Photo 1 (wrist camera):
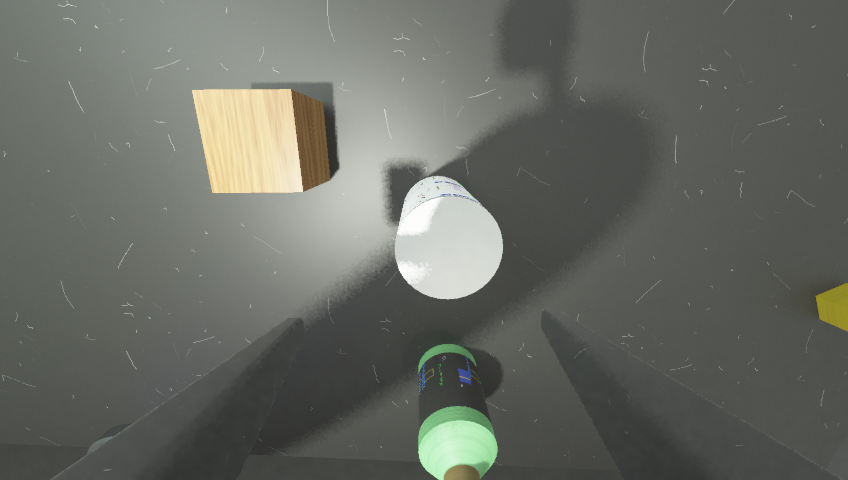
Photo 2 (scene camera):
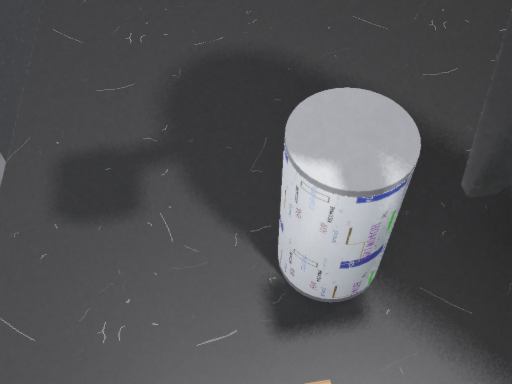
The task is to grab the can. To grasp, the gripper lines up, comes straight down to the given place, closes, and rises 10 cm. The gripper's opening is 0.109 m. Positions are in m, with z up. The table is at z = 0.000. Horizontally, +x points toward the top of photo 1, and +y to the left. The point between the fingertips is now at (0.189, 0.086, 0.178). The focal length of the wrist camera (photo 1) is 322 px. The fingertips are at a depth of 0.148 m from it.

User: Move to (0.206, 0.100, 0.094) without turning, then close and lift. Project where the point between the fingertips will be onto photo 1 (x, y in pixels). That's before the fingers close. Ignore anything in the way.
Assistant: (400, 236)

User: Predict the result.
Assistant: A finger hits the can on the way in.

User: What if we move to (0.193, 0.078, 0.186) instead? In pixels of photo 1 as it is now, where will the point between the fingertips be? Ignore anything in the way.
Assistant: (442, 325)

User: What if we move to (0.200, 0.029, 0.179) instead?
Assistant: (550, 301)

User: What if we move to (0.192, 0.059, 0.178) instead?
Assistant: (481, 316)
